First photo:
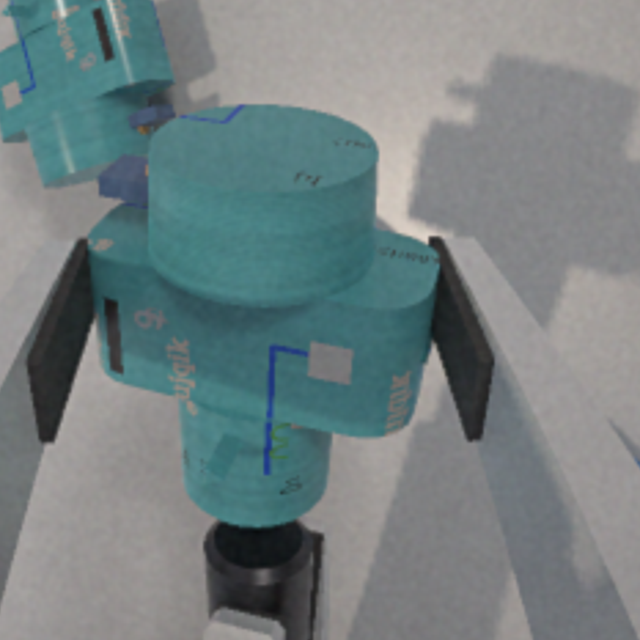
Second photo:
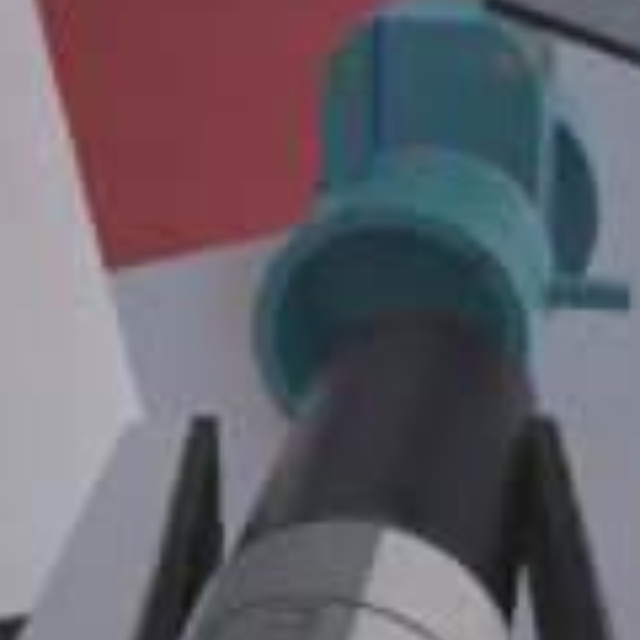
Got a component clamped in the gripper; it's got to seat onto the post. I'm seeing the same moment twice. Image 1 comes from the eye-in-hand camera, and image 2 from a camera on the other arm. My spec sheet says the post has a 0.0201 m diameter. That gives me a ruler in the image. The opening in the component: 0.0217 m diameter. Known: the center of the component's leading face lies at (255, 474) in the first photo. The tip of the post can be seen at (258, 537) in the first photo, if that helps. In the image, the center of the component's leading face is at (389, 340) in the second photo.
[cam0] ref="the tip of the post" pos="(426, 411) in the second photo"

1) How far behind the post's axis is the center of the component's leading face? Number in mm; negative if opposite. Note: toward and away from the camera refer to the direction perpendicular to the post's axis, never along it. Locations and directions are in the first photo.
5
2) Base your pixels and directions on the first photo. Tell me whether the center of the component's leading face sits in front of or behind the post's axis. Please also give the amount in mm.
behind, 5 mm
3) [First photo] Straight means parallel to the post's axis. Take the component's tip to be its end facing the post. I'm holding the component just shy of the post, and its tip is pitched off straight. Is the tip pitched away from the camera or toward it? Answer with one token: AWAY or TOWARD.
AWAY
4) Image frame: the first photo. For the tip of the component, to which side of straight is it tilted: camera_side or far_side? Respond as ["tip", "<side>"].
["tip", "far_side"]
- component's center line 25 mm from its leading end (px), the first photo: (258, 362)
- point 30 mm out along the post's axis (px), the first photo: (257, 406)
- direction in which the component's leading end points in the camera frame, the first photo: [-0.02, 0.86, 0.50]
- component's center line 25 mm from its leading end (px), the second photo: (429, 263)
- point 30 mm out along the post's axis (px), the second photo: (461, 293)
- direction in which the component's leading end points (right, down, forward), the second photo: [-0.18, 0.40, -0.90]
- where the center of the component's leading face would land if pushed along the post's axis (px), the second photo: (371, 386)
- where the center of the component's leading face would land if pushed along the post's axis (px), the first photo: (255, 517)
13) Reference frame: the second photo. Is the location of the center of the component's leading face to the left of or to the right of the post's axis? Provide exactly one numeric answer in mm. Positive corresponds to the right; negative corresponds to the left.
-5
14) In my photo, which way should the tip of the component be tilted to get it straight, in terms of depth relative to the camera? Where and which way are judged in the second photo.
Away from the camera
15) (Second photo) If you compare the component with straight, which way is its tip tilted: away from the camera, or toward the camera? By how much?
Toward the camera, 2 degrees
